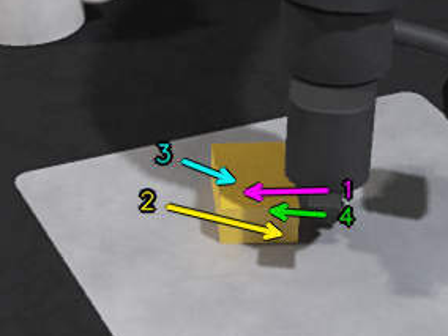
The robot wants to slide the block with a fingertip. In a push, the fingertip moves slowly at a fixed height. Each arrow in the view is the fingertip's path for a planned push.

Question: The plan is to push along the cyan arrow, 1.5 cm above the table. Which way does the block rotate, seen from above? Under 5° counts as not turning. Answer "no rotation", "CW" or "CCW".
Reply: CW
